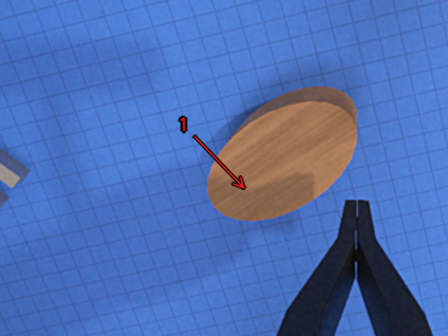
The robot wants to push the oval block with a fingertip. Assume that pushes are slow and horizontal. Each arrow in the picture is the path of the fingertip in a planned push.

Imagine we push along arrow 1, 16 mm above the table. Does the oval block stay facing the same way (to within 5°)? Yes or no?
No
